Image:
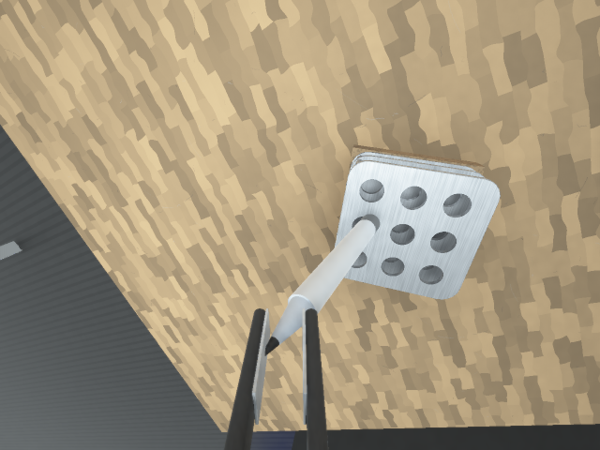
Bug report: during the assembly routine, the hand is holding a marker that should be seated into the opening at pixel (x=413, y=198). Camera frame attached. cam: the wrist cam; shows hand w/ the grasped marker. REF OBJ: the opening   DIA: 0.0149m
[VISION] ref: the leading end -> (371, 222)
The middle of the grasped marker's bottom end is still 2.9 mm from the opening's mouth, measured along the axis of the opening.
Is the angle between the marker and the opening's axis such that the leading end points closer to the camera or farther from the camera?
farther
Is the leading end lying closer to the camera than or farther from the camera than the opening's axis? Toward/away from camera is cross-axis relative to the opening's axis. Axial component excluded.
farther
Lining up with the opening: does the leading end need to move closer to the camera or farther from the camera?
closer
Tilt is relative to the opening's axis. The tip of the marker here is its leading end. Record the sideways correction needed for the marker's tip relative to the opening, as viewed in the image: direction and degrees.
Left, 15°
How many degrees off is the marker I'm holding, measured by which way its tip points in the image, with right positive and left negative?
15°
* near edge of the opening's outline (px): (411, 186)
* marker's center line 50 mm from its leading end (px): (341, 258)
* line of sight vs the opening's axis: 20°
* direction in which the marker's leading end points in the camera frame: [0.49, -0.35, 0.80]
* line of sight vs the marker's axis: 26°
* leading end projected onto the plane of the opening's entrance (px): (370, 220)
